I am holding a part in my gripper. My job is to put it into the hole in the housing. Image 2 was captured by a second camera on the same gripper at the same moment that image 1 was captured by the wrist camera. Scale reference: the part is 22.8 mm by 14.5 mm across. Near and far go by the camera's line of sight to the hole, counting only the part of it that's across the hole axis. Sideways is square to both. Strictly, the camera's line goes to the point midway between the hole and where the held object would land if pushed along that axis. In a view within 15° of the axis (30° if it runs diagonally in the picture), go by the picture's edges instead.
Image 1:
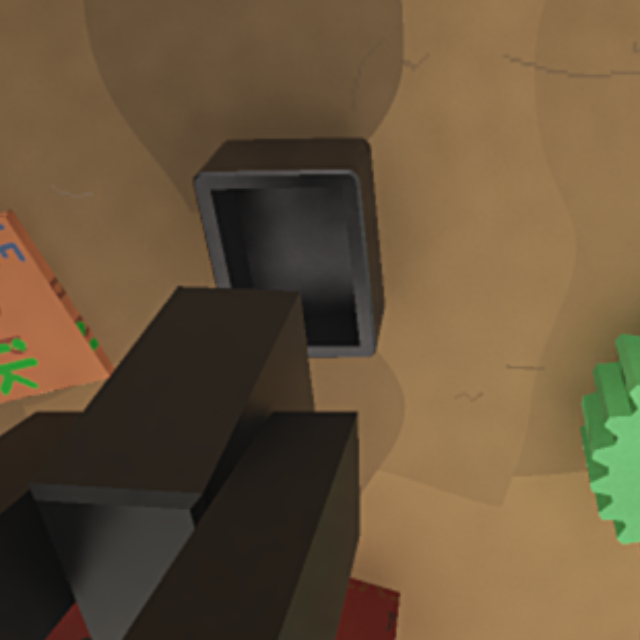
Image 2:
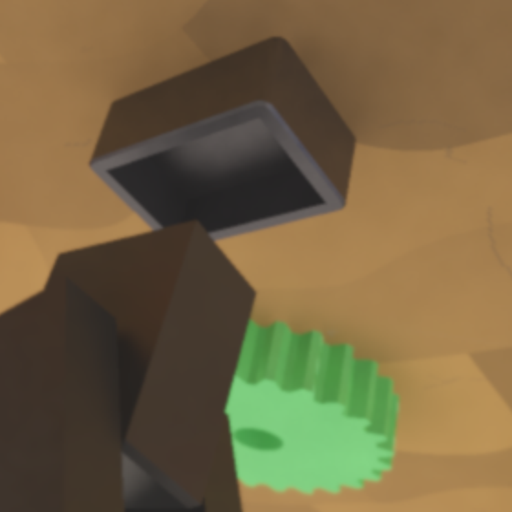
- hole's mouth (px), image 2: (213, 186)
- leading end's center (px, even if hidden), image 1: (254, 361)
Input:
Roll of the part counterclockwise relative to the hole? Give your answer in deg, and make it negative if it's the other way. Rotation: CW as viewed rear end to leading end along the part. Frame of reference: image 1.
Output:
-2
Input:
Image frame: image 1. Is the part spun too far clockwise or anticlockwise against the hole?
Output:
clockwise
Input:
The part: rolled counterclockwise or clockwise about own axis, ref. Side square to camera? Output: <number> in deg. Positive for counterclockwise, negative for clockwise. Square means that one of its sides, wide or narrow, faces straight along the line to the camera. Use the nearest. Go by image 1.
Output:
28
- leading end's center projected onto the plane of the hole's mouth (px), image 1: (281, 299)
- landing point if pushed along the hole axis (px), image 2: (180, 186)
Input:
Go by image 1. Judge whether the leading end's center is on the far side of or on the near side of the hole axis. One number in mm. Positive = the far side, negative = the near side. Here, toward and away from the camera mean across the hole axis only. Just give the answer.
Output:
4.7
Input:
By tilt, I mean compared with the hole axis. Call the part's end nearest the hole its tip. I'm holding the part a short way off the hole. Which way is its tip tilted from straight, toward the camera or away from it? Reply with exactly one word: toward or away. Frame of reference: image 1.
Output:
toward
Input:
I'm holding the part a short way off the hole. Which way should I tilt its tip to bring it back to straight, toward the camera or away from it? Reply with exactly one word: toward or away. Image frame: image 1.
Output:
away
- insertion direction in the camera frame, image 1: [0.02, -0.48, 0.88]
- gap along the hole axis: 14.0 mm
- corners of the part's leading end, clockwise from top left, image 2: (69, 251), (196, 220), (249, 283), (123, 306)
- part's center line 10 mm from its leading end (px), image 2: (135, 329)
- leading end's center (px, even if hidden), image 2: (156, 267)
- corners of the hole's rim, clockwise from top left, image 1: (210, 189), (342, 187), (360, 346), (243, 347)
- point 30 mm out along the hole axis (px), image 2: (162, 377)
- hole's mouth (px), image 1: (289, 272)
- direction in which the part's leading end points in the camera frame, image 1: [0.07, -0.49, 0.87]
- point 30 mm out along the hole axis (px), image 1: (223, 427)
